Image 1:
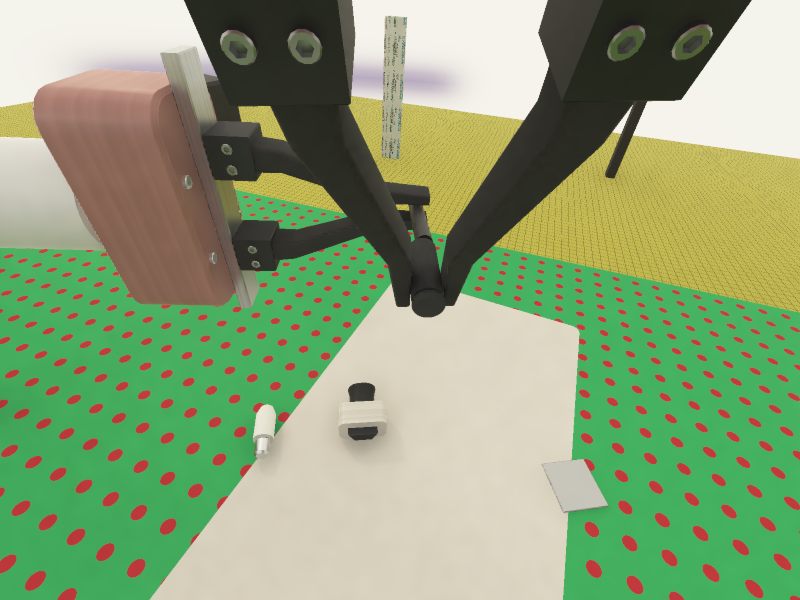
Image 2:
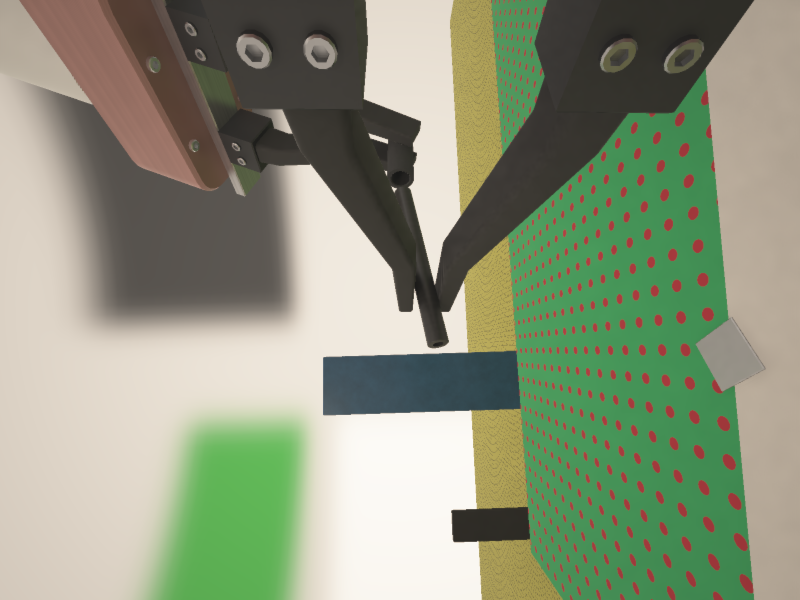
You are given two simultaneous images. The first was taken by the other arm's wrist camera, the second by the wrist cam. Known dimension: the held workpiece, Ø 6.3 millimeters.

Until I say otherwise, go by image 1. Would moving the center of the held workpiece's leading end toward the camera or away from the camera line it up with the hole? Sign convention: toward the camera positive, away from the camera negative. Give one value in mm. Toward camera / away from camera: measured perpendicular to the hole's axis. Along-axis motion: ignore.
1.0
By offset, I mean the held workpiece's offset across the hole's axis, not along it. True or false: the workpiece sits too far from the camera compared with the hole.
True
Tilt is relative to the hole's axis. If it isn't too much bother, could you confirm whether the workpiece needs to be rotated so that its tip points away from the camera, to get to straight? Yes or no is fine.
Yes
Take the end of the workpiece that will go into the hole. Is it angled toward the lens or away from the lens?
Toward the lens
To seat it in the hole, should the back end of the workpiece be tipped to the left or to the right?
right
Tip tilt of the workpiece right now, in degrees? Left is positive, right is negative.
-2°
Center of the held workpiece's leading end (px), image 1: [424, 243]
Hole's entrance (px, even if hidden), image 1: [421, 250]
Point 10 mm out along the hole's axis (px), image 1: [419, 234]
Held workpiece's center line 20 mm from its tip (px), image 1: [419, 223]
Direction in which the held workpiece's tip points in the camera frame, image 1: [0.04, 0.52, -0.85]
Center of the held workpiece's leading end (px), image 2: [402, 193]
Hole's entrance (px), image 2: [400, 179]
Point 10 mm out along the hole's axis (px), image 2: [400, 199]
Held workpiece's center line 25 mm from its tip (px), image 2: [415, 248]
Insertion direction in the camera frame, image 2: [0.00, -0.88, 0.48]
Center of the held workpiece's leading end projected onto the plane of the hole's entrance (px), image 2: [402, 182]
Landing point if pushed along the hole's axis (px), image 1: [425, 252]
